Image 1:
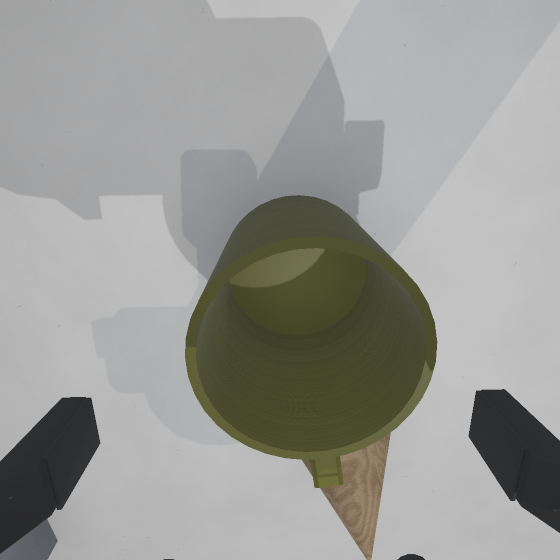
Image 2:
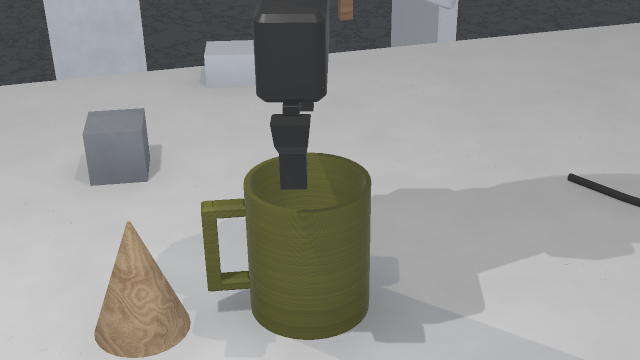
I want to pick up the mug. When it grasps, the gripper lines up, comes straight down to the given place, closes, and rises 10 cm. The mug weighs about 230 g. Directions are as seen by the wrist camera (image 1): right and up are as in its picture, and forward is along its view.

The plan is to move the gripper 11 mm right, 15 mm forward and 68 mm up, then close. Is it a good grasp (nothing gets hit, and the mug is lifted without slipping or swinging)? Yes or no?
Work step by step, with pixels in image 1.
Open fingertips: (153, 184) and (483, 178)
Their height above the table: 79 mm
Way in: clear.
Between the pads: nothing. They close 6 mm to the side of it.
Answer: No
